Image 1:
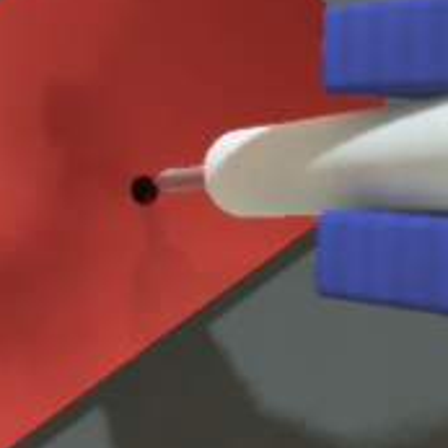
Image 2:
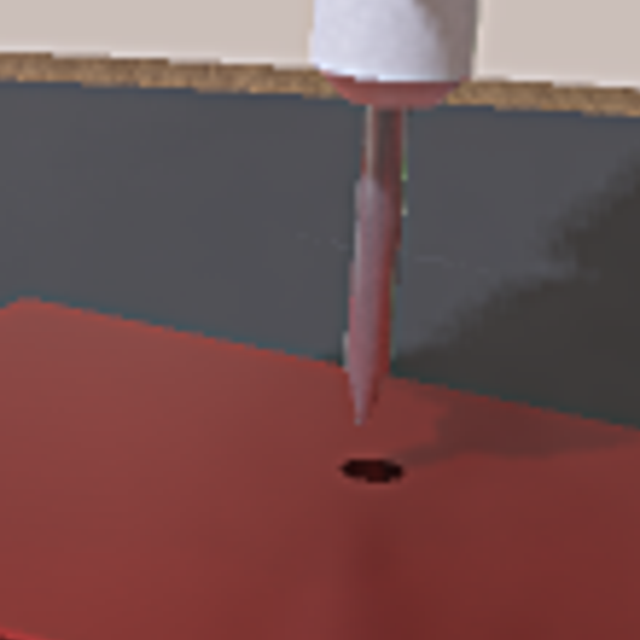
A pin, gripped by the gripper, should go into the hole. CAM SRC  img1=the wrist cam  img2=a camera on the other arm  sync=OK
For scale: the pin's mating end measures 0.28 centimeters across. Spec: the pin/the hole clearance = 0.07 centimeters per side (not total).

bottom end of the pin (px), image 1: (154, 182)
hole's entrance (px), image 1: (144, 190)
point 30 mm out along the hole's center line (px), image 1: (263, 180)
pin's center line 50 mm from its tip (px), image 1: (399, 158)
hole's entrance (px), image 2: (372, 470)
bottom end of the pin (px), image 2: (363, 426)
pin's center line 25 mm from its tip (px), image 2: (395, 30)
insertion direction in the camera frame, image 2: [-0.11, 0.94, 0.32]
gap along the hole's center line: 3.0 mm
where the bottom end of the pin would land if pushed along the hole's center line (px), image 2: (359, 472)
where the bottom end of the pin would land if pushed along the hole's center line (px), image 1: (144, 183)
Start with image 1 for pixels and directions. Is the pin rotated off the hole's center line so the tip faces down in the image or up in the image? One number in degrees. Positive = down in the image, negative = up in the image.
0.0
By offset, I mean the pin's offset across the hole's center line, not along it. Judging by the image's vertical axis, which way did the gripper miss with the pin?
Up
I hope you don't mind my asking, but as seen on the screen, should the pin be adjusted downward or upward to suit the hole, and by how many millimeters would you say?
Downward, 1.0 mm
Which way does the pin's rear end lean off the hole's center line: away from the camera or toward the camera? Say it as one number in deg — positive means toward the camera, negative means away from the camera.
0.0
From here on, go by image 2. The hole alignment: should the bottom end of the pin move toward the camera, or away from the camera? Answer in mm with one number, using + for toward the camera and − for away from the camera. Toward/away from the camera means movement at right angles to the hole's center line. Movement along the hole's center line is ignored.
-0.6
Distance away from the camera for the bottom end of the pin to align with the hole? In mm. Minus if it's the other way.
0.6
